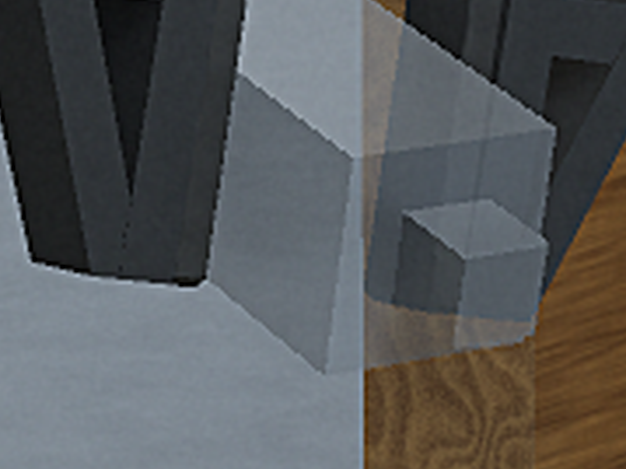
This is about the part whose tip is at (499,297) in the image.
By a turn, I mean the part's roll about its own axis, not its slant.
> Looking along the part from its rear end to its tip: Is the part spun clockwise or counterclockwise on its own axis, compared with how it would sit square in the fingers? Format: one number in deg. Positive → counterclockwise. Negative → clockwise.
-14
